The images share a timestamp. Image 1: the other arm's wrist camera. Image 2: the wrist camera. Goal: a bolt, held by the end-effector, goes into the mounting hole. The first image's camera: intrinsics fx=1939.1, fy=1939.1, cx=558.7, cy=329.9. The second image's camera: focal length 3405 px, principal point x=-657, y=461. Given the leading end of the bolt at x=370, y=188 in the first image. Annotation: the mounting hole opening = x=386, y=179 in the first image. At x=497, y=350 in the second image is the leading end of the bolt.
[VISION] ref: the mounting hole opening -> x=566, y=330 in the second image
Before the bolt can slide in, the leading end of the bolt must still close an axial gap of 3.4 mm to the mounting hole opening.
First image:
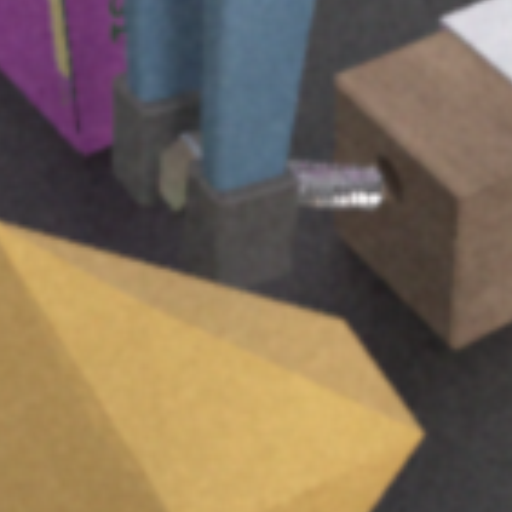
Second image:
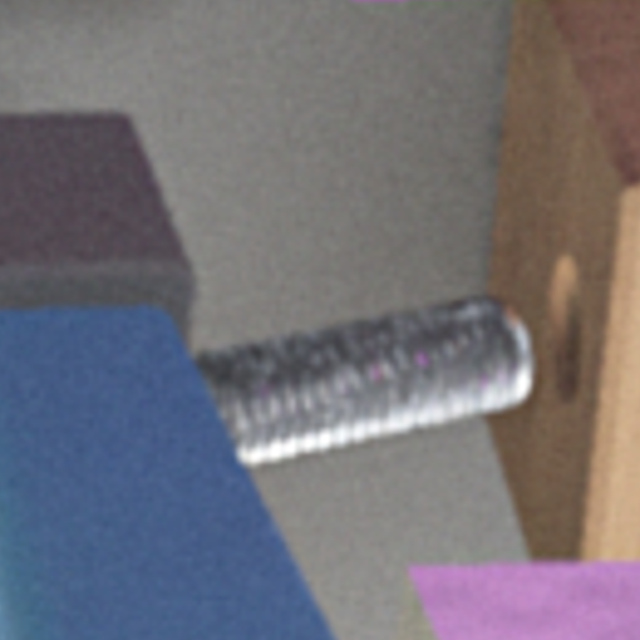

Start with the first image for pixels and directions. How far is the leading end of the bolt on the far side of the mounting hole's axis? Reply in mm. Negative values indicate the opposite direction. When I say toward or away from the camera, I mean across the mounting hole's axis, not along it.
-1
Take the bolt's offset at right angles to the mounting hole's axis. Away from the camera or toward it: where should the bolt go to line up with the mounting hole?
Away from it
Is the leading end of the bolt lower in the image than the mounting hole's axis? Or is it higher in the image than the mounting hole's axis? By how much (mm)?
0 mm
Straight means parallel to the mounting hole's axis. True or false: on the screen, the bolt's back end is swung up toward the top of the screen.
True
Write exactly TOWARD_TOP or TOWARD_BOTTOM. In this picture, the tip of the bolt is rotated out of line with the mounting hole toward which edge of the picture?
TOWARD_BOTTOM
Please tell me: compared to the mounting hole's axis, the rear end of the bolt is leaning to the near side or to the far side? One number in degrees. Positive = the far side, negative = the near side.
-16
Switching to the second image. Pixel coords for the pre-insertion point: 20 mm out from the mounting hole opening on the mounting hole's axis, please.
x=162, y=341
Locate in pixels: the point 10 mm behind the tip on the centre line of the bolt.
x=329, y=384
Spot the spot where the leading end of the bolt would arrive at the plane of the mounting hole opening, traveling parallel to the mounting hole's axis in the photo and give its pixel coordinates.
x=566, y=349
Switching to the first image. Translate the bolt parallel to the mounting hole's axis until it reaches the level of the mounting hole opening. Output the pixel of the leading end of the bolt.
x=390, y=179
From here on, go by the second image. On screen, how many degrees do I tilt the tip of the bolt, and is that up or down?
8°, down
